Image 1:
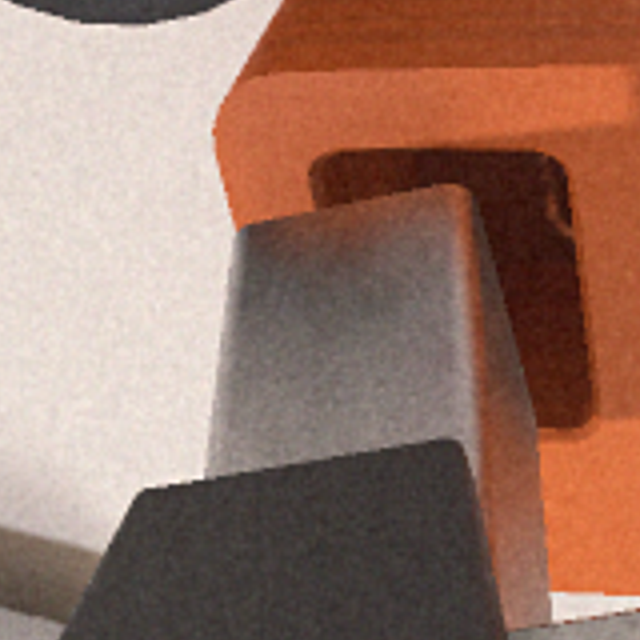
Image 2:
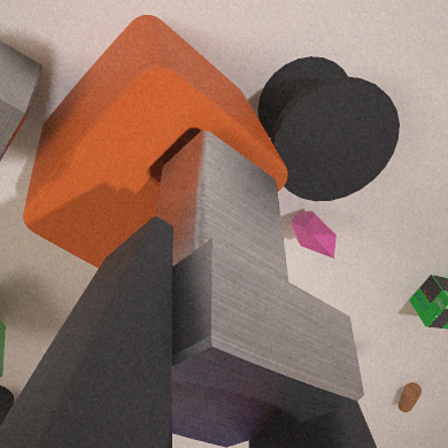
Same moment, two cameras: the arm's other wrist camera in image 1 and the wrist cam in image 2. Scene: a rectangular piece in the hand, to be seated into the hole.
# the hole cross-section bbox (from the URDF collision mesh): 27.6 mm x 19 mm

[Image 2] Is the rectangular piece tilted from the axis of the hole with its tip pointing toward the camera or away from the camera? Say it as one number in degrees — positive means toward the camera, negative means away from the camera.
4

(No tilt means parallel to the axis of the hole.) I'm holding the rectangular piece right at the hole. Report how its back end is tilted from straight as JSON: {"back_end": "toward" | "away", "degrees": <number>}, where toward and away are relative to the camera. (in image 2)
{"back_end": "away", "degrees": 4}

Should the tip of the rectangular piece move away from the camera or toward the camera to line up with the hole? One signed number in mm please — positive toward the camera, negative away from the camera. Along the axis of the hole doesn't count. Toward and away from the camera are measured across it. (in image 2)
-2.2

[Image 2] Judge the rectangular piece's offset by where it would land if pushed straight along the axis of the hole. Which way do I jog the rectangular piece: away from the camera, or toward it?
away

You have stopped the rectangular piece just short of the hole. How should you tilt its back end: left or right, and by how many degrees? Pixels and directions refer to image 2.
Right, 13°

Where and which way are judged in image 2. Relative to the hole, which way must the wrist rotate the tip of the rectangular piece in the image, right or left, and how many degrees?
Left, 13 degrees

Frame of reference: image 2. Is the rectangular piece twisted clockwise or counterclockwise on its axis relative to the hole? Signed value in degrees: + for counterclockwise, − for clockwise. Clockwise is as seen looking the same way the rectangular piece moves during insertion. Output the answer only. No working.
4

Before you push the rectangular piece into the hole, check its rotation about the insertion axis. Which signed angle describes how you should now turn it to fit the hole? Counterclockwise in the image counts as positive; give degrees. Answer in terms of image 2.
-4°

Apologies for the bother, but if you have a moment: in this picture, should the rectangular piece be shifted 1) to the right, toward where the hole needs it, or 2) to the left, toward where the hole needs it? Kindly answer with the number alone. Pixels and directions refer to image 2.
2

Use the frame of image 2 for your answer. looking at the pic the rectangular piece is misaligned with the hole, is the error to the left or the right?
to the right

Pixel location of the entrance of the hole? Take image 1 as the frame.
[460, 303]

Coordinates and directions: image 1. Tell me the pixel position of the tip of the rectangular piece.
[391, 339]

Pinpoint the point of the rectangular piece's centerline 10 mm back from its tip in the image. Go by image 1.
[391, 431]

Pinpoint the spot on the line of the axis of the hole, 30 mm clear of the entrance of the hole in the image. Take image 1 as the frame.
[369, 585]

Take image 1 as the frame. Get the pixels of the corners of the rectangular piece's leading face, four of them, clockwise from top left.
[224, 228], [471, 179], [541, 439], [323, 477]

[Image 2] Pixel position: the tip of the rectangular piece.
[219, 176]

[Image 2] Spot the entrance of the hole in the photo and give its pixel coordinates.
[204, 177]

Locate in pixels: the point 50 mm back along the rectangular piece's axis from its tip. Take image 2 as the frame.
[220, 343]

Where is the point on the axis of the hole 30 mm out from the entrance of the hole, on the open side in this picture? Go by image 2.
[227, 250]

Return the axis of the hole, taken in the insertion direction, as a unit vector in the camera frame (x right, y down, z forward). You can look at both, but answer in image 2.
[-0.20, -0.55, 0.81]

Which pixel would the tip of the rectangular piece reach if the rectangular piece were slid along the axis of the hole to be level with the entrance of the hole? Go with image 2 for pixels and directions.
[216, 166]

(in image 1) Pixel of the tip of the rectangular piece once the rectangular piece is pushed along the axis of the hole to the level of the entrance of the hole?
[405, 301]
